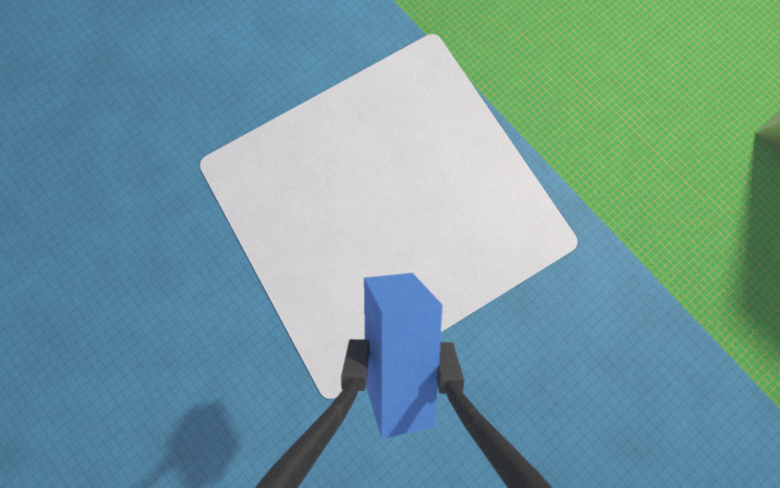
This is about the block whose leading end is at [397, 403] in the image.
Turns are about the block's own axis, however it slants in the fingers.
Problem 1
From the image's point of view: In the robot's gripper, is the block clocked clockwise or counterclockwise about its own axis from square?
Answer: counterclockwise
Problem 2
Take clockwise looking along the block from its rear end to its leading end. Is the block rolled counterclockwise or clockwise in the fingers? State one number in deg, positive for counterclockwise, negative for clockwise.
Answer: 16
